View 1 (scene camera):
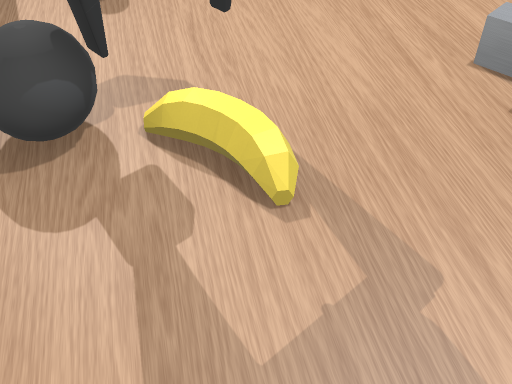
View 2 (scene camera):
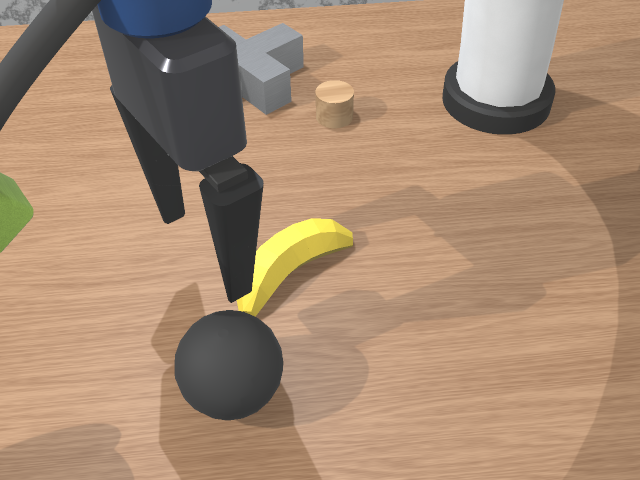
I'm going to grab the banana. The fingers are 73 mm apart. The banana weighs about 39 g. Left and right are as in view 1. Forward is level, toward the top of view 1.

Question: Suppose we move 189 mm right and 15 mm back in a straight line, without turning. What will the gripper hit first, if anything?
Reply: Nothing
